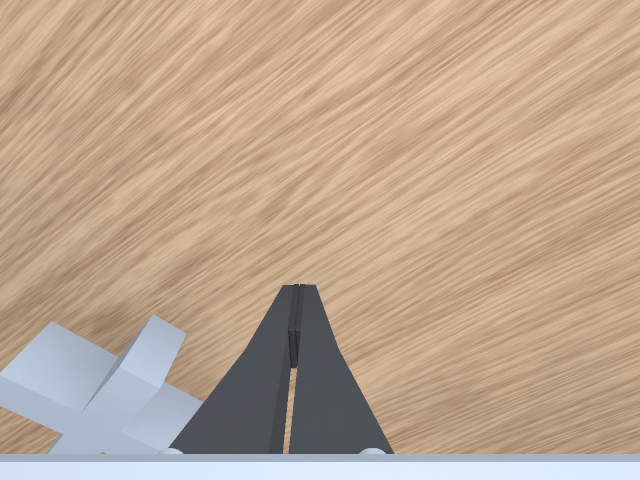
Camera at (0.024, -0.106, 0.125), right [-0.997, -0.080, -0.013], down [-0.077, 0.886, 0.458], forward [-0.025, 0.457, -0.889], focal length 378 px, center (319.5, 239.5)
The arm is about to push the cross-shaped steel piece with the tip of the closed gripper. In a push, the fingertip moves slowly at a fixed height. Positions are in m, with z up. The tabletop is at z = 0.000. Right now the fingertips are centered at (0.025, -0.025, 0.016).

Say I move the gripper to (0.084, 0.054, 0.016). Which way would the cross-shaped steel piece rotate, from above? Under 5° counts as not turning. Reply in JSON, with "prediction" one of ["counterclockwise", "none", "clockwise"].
{"prediction": "clockwise"}

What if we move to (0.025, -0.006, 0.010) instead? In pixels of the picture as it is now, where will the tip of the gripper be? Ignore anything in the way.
(298, 331)

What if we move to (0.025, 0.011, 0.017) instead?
(295, 377)
